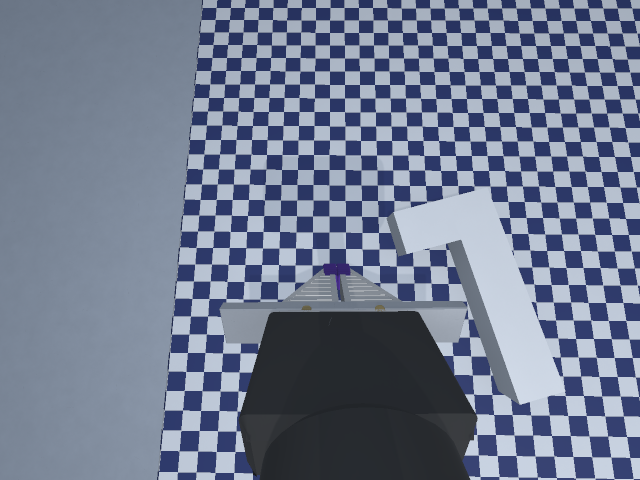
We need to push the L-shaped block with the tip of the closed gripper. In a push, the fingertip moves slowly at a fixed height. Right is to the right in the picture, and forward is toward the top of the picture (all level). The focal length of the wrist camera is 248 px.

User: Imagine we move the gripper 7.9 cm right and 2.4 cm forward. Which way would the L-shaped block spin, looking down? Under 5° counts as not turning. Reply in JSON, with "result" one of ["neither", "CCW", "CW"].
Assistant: {"result": "CW"}

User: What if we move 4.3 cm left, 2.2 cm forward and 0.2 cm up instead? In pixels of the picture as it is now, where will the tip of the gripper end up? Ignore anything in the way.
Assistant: [273, 238]
